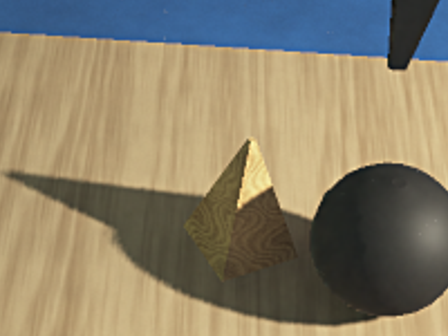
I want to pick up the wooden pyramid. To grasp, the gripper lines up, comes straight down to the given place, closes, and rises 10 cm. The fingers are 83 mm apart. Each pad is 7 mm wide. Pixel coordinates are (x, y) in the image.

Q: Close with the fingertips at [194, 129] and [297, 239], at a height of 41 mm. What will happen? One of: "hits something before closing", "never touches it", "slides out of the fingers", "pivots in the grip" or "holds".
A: holds
